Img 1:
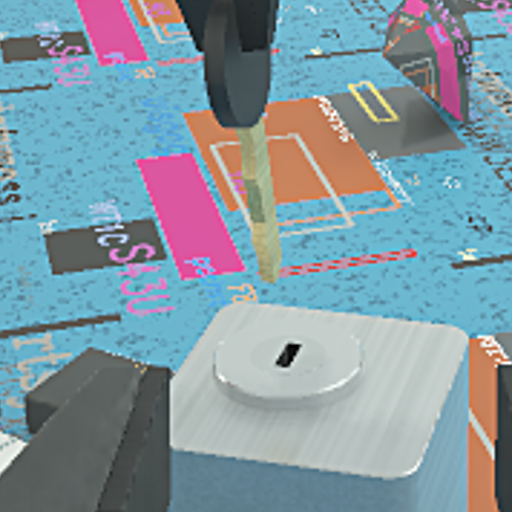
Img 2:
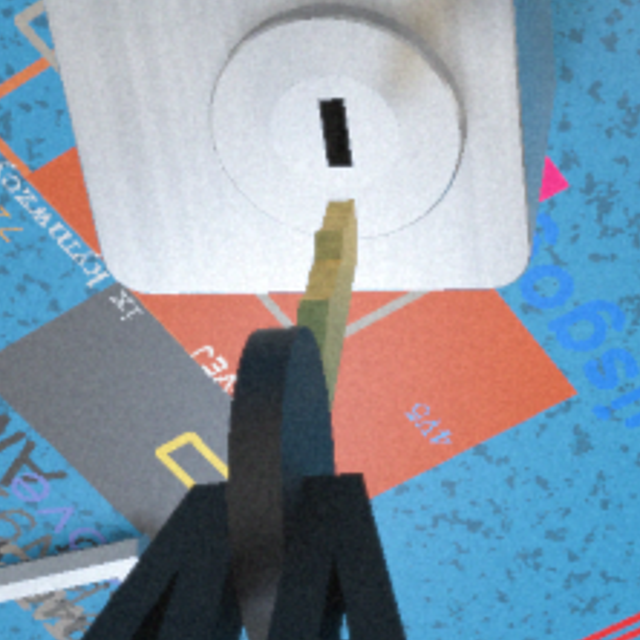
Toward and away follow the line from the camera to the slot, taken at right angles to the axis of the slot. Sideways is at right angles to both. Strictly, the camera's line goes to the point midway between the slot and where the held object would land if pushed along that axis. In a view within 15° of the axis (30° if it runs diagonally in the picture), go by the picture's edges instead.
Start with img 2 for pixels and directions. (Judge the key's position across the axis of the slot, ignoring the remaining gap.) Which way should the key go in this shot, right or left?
It should go left.
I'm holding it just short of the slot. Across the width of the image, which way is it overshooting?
To the right.
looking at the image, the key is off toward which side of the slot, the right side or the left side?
the right side
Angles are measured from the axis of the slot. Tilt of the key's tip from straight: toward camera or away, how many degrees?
Away, 2.7°
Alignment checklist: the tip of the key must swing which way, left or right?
right
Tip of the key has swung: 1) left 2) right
1
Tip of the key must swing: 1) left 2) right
2
